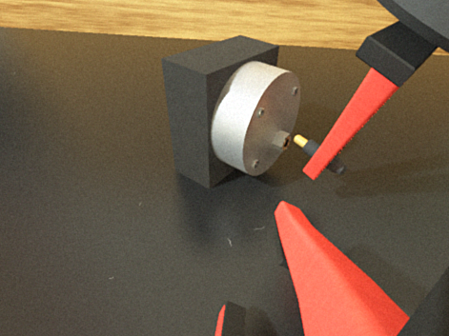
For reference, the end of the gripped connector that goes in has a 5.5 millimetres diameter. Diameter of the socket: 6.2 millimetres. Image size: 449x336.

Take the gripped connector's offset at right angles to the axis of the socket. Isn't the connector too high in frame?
Yes
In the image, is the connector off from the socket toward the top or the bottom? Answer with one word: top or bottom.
top
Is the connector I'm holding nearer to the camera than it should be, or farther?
It's nearer than it should be.
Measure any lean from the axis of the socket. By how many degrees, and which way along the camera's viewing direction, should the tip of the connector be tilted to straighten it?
15.0° toward the camera
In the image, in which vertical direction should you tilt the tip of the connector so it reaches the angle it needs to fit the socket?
Down
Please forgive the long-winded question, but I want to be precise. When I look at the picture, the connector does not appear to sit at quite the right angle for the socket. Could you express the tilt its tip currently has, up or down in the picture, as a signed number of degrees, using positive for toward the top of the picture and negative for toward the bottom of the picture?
+10.2°
